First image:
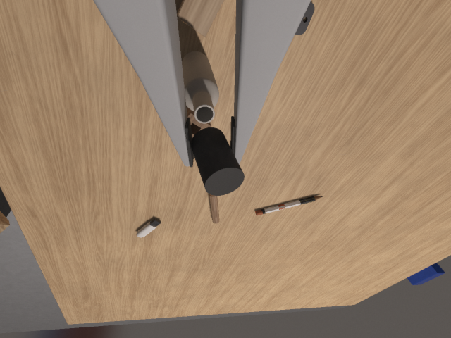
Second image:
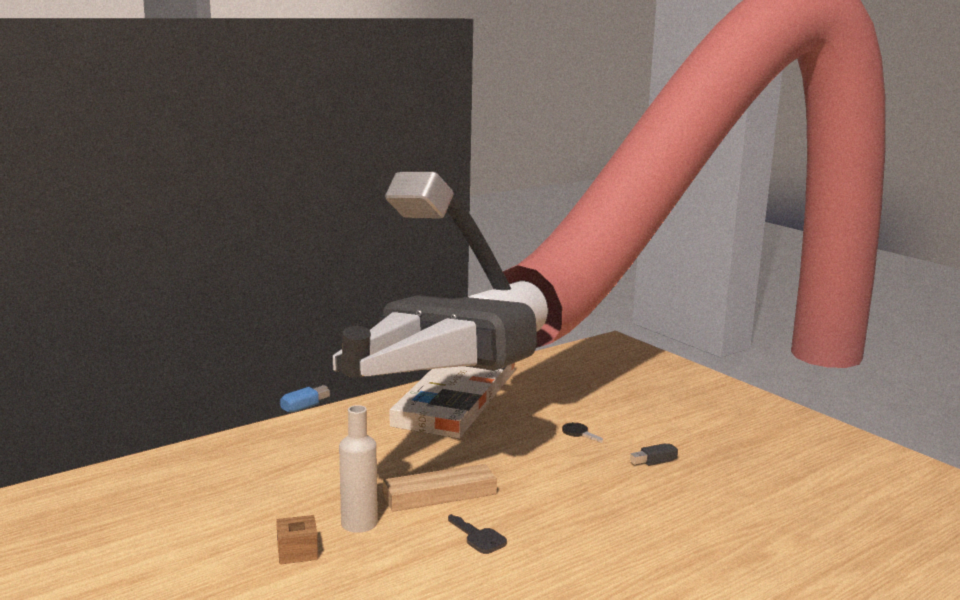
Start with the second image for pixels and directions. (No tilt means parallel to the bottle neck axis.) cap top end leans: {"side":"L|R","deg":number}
{"side":"R","deg":3}

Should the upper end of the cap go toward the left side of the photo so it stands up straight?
Yes

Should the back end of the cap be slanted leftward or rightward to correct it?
It should be slanted leftward.

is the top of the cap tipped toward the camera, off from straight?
yes

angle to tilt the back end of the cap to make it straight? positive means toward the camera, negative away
-10°

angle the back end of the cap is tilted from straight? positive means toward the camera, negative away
+10°

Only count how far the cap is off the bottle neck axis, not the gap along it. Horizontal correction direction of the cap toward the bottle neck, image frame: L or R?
R
